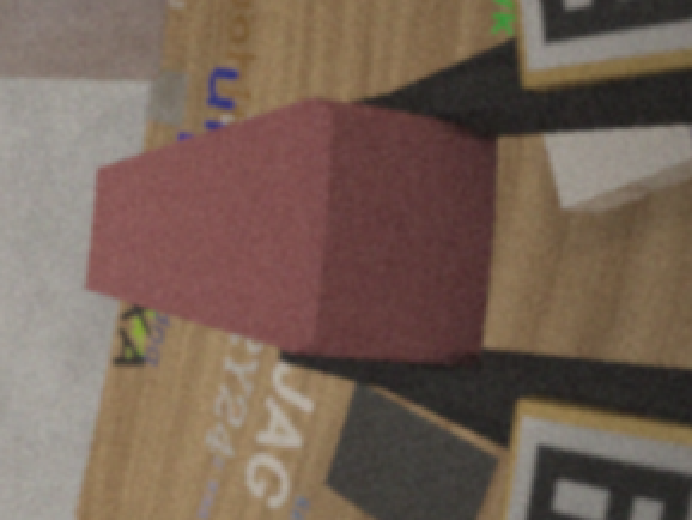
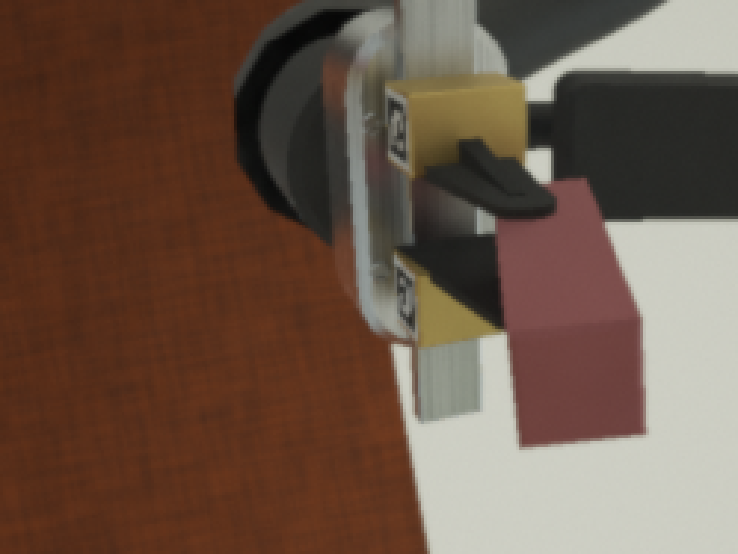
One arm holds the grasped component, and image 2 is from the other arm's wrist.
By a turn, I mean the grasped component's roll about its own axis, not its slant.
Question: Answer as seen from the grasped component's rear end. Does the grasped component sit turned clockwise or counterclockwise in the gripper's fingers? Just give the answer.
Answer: Clockwise
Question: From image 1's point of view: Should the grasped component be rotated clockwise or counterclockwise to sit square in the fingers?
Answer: Counterclockwise
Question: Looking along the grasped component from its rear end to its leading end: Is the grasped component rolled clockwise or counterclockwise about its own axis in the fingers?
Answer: Clockwise
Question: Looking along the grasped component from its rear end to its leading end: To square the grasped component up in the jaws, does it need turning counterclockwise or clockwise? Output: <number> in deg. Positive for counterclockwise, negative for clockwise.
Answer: 5
